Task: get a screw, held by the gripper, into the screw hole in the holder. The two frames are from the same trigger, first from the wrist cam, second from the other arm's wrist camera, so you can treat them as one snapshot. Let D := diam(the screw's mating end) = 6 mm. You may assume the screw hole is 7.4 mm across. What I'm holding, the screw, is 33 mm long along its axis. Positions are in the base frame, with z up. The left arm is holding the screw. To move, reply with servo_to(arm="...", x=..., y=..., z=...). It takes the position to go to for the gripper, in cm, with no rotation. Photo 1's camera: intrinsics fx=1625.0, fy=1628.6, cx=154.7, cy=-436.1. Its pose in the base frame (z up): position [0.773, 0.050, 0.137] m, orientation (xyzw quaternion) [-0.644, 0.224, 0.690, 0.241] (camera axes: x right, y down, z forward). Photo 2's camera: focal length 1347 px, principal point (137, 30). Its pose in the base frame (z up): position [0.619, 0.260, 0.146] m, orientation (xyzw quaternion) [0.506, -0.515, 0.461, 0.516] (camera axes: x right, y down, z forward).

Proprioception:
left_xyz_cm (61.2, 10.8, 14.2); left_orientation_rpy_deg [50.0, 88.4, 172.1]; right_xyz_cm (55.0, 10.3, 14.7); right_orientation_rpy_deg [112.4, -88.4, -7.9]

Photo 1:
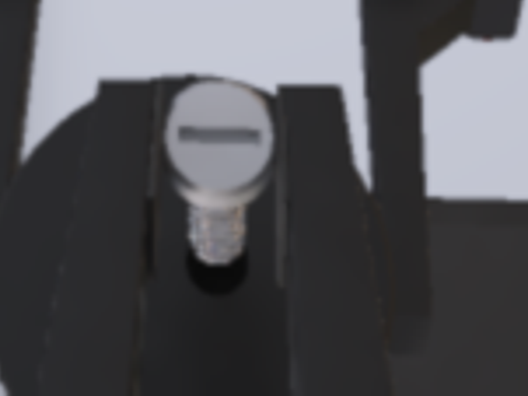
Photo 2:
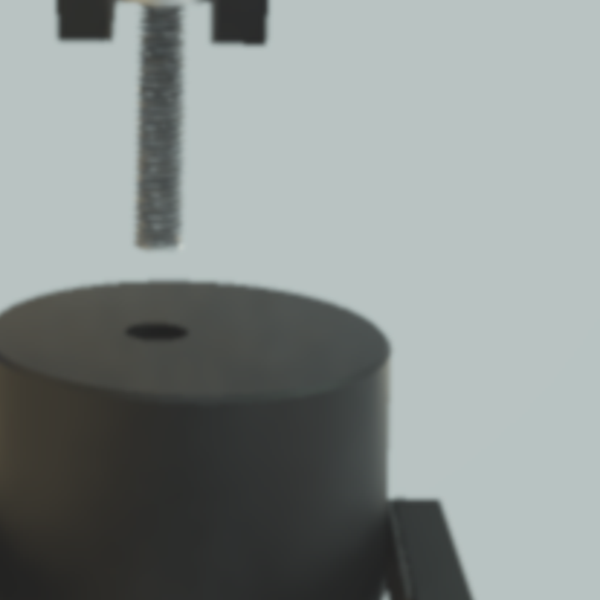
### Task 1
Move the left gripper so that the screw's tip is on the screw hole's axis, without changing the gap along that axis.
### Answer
servo_to(arm="left", x=61.2, y=10.8, z=14.2)
